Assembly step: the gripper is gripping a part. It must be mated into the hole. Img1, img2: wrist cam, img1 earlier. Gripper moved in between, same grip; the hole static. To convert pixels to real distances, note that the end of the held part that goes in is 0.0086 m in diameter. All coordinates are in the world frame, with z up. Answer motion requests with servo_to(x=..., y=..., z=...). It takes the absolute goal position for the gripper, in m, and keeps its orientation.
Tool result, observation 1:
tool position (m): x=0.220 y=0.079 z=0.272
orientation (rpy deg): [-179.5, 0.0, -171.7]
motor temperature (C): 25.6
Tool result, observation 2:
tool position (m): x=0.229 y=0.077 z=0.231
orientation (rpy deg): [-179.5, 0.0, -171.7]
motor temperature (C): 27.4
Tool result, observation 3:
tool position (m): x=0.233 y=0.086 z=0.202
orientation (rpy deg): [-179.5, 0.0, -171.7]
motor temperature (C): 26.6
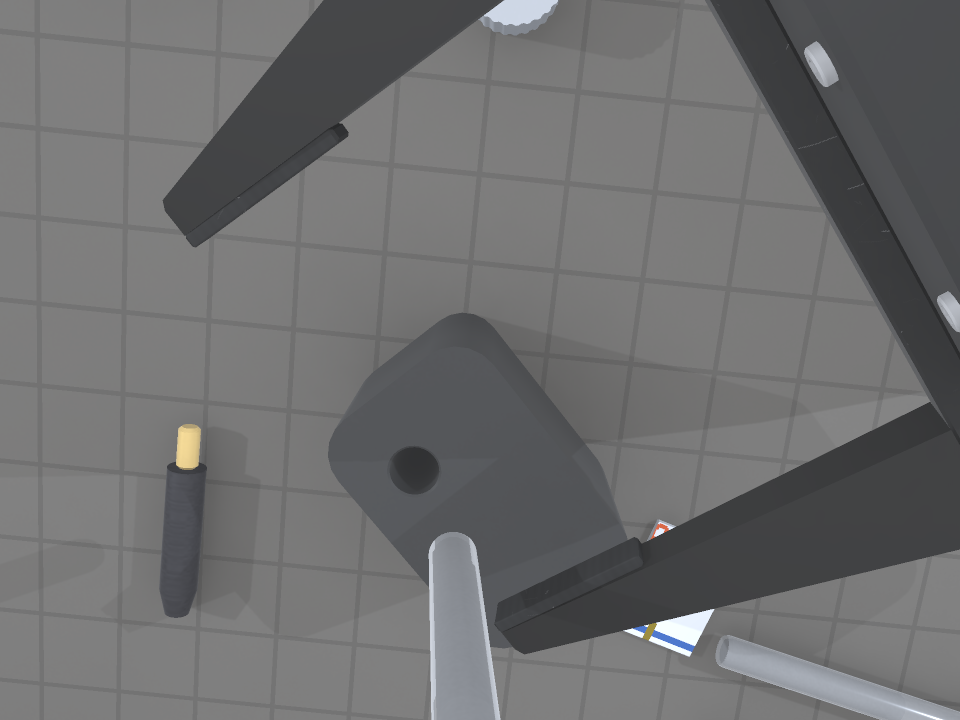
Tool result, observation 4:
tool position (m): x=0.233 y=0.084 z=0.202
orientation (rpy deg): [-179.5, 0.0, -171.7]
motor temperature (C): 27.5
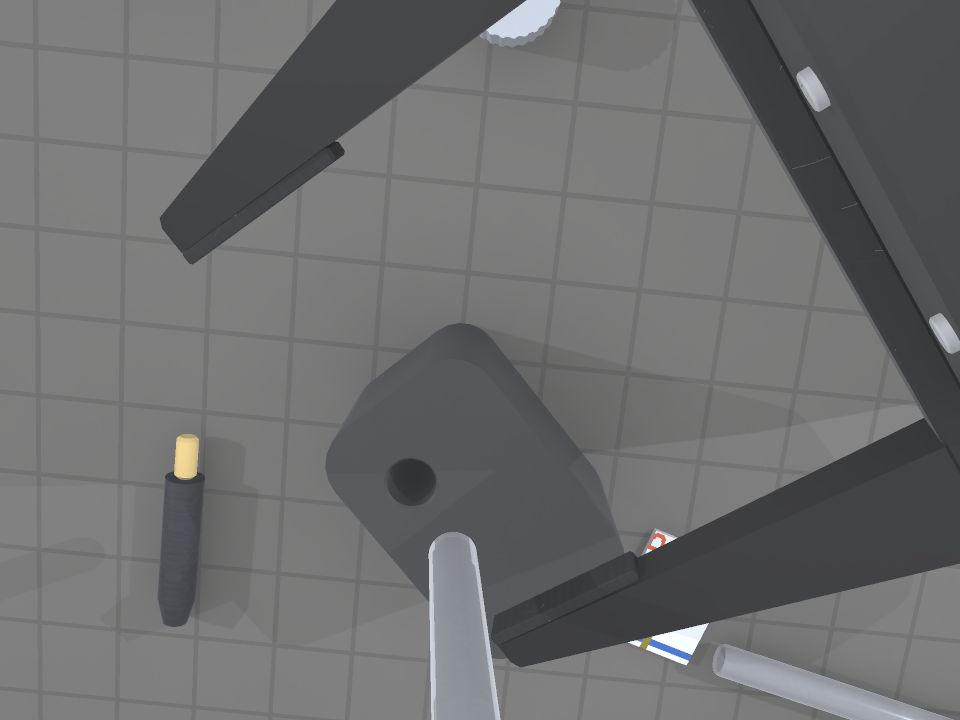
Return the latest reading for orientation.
[-179.5, 0.0, -171.7]
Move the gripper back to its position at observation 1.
servo_to(x=0.220, y=0.079, z=0.272)
